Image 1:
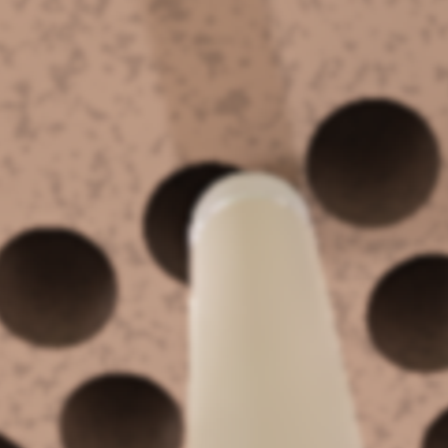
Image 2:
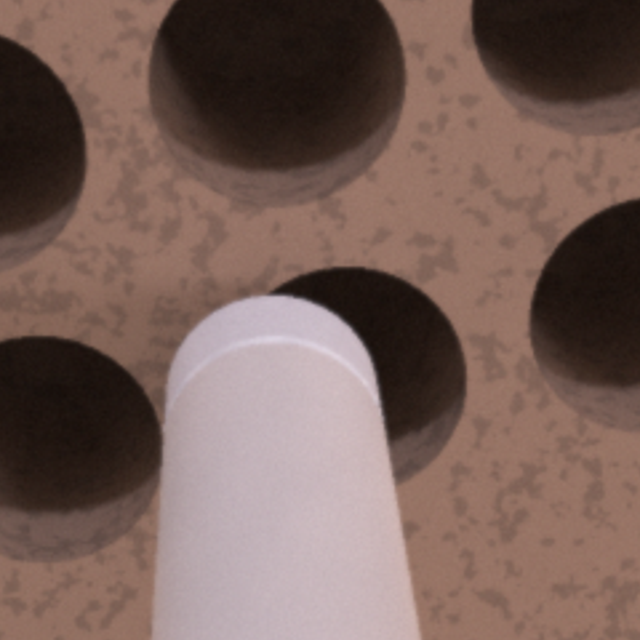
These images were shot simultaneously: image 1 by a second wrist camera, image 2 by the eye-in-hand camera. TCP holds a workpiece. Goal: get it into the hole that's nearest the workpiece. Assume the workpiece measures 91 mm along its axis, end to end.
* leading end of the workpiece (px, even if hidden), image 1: (251, 226)
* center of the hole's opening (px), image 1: (210, 226)
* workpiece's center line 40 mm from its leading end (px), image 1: (268, 396)
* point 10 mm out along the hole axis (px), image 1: (209, 260)
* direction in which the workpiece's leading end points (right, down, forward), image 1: [-0.04, -0.39, 0.92]
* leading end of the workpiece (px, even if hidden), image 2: (271, 390)
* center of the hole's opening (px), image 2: (344, 384)
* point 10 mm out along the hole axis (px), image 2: (355, 446)
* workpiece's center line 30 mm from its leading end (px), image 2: (283, 612)
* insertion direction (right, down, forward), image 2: [-0.02, -0.40, 0.92]
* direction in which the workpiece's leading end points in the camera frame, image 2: [-0.01, -0.41, 0.91]
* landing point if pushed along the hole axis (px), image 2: (270, 382)
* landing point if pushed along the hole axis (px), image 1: (251, 221)

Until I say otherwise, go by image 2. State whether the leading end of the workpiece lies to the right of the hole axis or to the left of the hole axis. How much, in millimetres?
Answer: left, 4.2 mm

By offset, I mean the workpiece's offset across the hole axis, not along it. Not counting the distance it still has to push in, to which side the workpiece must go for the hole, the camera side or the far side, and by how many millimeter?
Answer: To the far side, 0.7 mm.

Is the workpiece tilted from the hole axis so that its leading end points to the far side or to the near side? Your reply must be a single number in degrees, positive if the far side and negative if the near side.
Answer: 0

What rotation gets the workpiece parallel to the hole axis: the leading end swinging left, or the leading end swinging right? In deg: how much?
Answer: left, 1°

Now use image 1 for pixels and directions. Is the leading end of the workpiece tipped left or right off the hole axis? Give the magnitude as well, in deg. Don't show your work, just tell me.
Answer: left, 1°

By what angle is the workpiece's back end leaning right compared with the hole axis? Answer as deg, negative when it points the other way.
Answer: +1
